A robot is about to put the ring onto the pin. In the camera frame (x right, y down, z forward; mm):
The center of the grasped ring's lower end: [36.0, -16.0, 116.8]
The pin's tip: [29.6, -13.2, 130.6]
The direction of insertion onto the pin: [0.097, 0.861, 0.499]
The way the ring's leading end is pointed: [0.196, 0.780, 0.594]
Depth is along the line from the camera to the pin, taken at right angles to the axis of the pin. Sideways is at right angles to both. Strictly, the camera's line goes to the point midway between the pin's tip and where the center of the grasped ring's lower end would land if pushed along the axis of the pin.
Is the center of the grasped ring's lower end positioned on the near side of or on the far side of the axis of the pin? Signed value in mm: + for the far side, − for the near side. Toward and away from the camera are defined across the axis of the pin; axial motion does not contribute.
-8
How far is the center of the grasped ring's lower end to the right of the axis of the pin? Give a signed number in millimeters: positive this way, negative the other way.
+10
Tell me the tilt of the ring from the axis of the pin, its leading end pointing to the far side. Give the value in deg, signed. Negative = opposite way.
+8
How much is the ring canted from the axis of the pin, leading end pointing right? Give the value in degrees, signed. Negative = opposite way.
+4
